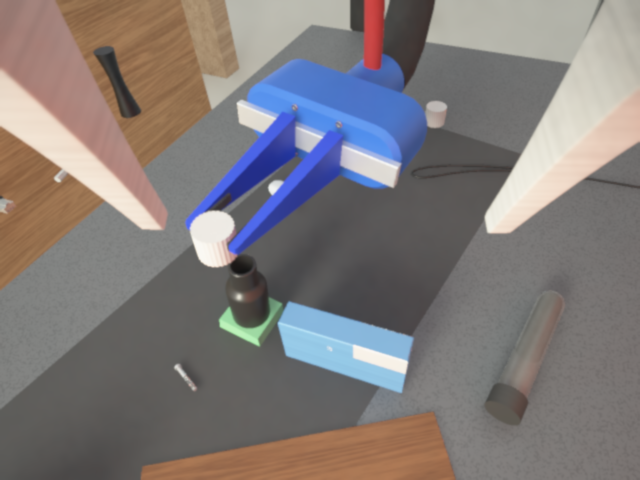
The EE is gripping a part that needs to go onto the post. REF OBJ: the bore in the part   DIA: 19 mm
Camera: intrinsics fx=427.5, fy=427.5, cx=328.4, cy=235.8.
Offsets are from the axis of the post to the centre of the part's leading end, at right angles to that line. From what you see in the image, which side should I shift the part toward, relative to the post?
The right
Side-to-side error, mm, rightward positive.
-11.5 mm
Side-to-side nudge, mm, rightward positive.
11.5 mm
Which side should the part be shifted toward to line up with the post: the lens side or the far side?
the far side
